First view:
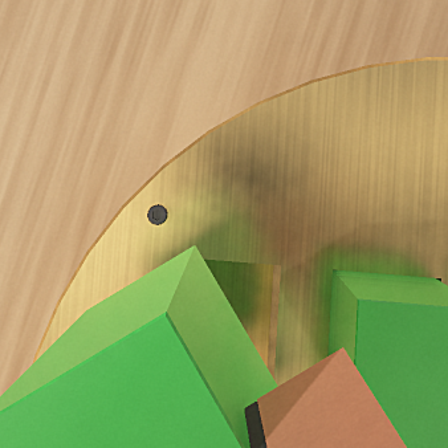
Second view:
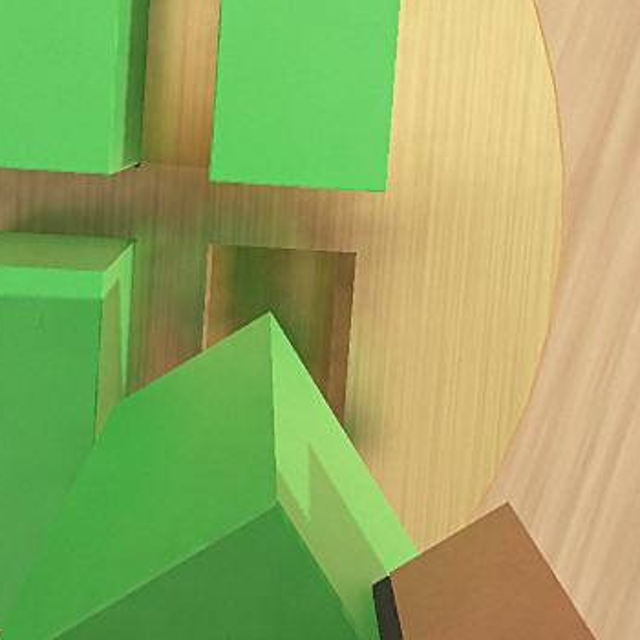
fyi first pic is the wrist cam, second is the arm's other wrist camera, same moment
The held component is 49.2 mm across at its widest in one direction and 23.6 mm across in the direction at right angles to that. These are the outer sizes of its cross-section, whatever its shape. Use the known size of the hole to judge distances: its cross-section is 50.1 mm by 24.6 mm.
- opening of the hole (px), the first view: (220, 370)
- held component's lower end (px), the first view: (208, 395)
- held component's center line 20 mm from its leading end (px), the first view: (204, 441)
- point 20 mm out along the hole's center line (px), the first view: (218, 402)
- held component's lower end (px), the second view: (289, 512)
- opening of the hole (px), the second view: (272, 396)
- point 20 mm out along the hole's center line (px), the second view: (276, 438)
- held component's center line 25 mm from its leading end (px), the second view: (296, 620)
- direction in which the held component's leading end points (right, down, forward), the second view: [-0.05, -0.08, 1.00]
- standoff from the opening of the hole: 32.1 mm
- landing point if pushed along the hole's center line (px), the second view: (280, 429)
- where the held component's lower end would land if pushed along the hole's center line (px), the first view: (215, 345)

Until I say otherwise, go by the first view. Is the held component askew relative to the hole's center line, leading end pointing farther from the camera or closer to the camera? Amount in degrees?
farther, 1 degree

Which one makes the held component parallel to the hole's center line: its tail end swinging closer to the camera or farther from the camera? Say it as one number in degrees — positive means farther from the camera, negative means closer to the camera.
1

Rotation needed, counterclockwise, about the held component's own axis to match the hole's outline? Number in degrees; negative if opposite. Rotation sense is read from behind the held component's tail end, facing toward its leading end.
-35

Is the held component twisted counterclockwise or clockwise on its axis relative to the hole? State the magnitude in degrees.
counterclockwise, 35 degrees

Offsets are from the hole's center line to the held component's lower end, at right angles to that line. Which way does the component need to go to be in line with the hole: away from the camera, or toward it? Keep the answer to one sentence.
It needs to go away from the camera.

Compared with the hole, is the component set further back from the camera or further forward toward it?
Further forward
